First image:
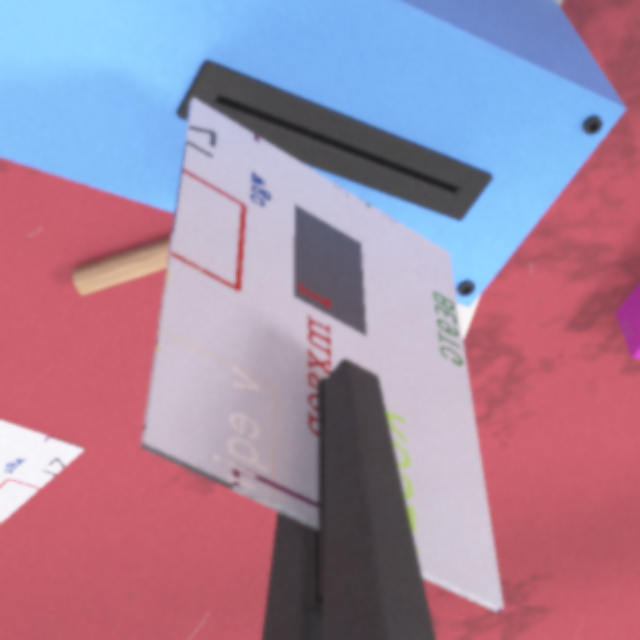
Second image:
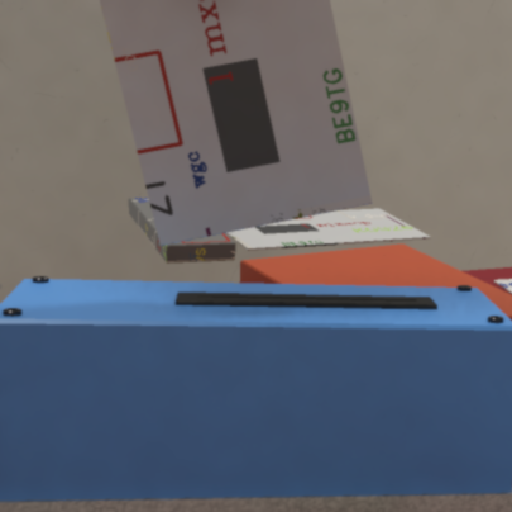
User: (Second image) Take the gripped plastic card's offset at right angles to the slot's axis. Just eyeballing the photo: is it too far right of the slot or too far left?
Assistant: It's too far left.

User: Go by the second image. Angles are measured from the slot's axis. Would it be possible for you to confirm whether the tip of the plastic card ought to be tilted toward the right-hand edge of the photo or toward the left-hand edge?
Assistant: It ought to be tilted toward the left-hand edge.

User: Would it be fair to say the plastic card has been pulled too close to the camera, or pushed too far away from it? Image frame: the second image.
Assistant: pushed

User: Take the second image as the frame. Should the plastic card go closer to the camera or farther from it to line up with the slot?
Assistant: Closer

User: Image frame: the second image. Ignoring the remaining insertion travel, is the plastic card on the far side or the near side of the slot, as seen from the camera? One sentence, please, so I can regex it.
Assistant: It is on the far side.
